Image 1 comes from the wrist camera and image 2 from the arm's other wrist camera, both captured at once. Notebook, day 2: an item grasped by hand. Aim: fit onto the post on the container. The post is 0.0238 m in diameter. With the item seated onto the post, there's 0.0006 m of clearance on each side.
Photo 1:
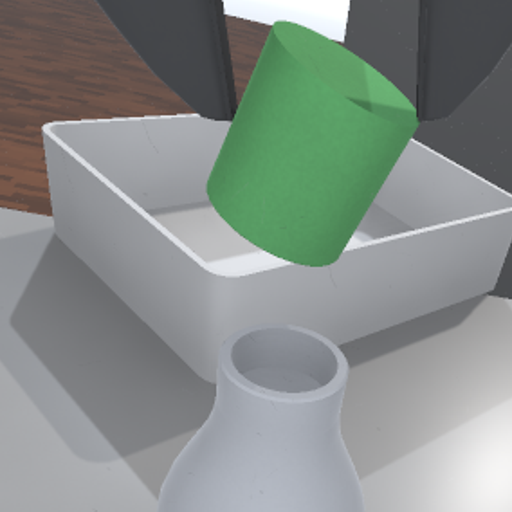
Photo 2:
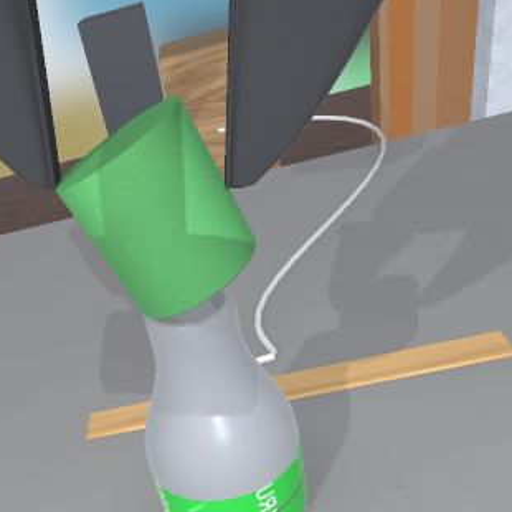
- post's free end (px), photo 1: (285, 358)
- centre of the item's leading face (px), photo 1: (276, 218)
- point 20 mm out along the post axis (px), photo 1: (298, 260)
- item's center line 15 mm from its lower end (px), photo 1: (311, 149)
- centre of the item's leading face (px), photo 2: (198, 276)
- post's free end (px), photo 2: (188, 304)
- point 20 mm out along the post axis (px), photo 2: (169, 226)
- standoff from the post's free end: 16.0 mm
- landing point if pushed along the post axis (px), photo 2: (213, 343)
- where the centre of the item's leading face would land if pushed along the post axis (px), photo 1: (268, 291)
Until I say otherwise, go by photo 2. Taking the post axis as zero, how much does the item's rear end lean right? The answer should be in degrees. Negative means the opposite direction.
-19
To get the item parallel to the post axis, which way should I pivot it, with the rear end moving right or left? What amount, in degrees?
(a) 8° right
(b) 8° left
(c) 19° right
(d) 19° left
c
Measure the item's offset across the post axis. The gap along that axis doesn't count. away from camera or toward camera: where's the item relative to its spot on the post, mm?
toward camera, 22.5 mm
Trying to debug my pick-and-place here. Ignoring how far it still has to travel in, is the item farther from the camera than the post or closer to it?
Closer
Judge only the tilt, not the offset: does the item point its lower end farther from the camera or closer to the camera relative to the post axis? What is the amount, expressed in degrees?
2° closer
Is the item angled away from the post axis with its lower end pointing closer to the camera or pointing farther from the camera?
closer
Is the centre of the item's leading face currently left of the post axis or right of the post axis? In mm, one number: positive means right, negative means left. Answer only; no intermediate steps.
3.7
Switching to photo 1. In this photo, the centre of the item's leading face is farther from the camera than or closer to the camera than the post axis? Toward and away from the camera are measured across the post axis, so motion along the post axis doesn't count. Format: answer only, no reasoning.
farther
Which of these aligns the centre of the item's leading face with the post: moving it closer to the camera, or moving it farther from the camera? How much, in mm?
22.3 mm closer
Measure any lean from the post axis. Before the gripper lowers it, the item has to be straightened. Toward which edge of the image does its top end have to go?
Left
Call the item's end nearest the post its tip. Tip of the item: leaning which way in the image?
Left
